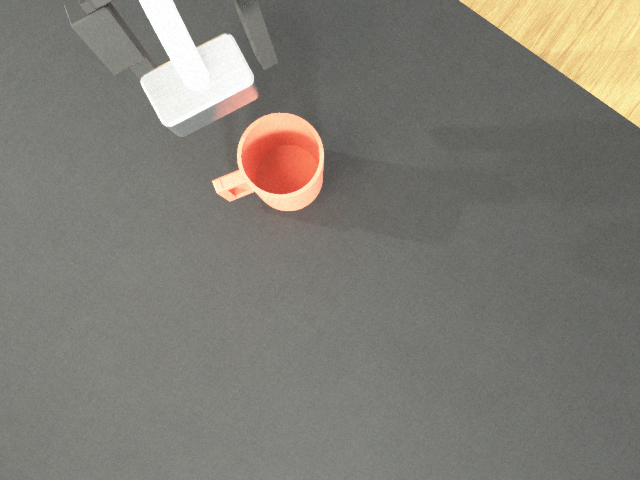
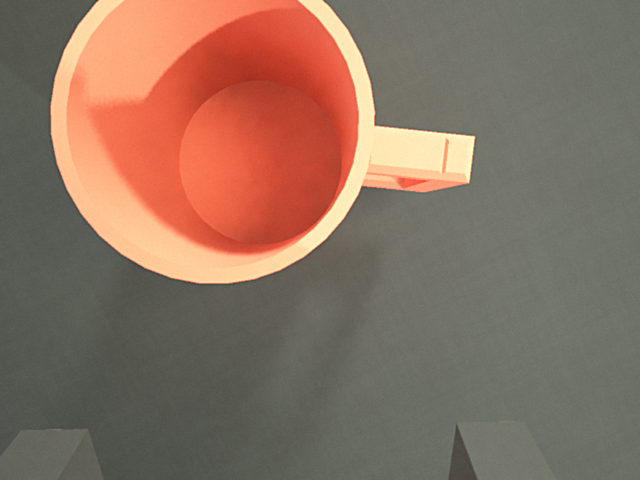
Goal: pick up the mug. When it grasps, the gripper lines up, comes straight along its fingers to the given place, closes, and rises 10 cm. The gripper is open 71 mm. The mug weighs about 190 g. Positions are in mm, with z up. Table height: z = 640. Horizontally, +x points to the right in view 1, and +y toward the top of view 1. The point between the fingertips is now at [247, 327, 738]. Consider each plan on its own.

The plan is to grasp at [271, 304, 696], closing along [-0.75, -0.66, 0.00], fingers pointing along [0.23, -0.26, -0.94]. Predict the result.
A finger catches its edge, and pushes it aside.

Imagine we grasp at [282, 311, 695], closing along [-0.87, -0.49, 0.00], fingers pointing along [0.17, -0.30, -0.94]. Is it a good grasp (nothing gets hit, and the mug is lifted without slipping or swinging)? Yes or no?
No

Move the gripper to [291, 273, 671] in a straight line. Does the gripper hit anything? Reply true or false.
true

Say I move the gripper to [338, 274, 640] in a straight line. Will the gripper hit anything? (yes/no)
yes
